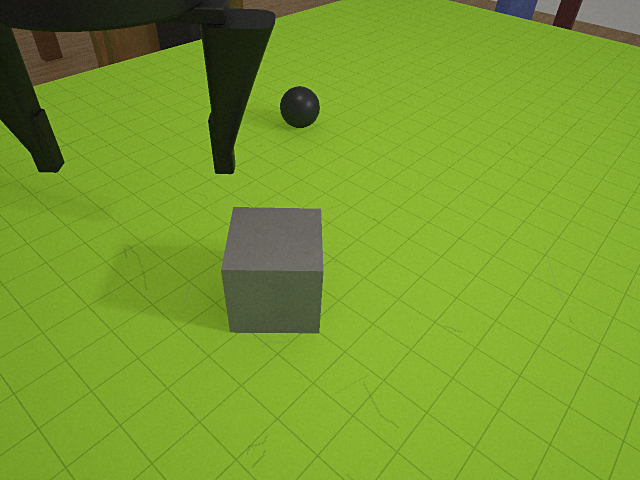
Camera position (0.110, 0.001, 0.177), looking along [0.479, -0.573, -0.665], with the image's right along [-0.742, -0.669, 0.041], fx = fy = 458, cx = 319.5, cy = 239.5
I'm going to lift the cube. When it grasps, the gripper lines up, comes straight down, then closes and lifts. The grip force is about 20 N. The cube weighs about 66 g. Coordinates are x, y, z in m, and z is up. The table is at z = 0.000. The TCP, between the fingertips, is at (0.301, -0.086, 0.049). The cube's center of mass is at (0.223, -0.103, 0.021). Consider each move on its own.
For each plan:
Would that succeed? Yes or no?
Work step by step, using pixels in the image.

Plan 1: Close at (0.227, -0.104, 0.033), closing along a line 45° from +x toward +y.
Open fingertips: (189, 245) and (350, 245)
Their height above the table: 0.033 m
Way in: clear.
The fingers overlap it by 0.009 m from their tips.
Width at the pads: 0.041 m
Once gripped, the pads press on it head-on.
Weight: about 66 g
Center of mass: (276, 269), 0.004 m horizontally from the middle of where it's gripped
The pads can hold that.
Answer: Yes

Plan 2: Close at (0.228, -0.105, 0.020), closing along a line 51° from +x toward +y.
Open fingertips: (192, 270) and (345, 257)
Their height above the table: 0.020 m
Way in: clear.
The fingers overlap it by 0.022 m from their tips.
Width at the pads: 0.042 m
Once gripped, the pads press on it about 5° from head-on.
Weight: about 66 g
Center of mass: (276, 269), 0.006 m horizontally from the middle of where it's gripped
The pads can hold that.
Answer: Yes

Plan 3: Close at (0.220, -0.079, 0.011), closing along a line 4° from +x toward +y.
Open fingertips: (189, 275) and (305, 357)
Their height above the table: 0.011 m
Way in: clear.
The fingers overlap it by 0.031 m from their tips.
They meet a corner or a slope.
That's too steep for friction to hold.
Answer: No

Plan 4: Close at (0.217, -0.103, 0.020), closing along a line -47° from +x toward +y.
Open fingertips: (288, 226) and (283, 343)
Their height above the table: 0.020 m
Way in: clear.
The fingers overlap it by 0.022 m from their tips.
Width at the pads: 0.041 m
Once gripped, the pads press on it head-on.
Weight: about 66 g
Center of mass: (276, 269), 0.005 m horizontally from the middle of where it's gripped
The pads can hold that.
Answer: Yes

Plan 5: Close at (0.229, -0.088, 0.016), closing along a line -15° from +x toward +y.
Open fingertips: (212, 240) and (282, 342)
Their height above the table: 0.016 m
Way in: clear.
The fingers overlap it by 0.026 m from their tips.
They meet a corner or a slope.
That's too steep for friction to hold.
Answer: No

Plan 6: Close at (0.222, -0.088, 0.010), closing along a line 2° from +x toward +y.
Open fingertips: (203, 265) and (314, 346)
Their height above the table: 0.010 m
Way in: clear.
The fingers overlap it by 0.032 m from their tips.
They meet a corner or a slope.
That's too steep for friction to hold.
Answer: No
